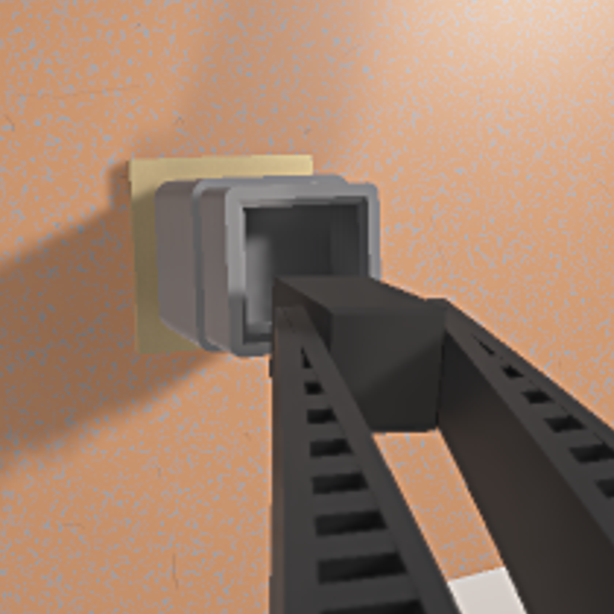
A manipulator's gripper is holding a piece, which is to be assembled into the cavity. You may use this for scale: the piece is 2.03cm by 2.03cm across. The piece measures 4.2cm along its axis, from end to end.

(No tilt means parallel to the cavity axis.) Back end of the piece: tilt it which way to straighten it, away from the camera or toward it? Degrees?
Away from the camera, 9°
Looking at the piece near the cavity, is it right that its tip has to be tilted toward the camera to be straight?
Yes
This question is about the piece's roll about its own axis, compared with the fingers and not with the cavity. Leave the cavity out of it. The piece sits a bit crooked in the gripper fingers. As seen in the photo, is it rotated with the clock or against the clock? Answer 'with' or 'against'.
with
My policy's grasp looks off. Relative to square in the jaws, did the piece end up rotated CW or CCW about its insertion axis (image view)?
CW
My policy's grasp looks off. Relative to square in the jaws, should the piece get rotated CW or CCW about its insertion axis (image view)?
CCW
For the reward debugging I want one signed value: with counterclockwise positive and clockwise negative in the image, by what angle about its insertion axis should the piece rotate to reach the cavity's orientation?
3°
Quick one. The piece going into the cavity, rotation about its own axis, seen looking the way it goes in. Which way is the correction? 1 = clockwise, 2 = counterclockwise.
2
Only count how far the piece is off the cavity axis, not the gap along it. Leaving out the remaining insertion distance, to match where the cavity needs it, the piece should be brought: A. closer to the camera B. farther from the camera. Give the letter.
A
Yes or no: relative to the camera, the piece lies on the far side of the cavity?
Yes
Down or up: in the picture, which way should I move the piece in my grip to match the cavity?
up
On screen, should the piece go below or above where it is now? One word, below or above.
above
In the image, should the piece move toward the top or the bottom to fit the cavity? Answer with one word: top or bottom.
top
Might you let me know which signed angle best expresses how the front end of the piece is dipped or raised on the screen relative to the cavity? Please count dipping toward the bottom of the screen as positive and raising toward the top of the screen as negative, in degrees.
-4°
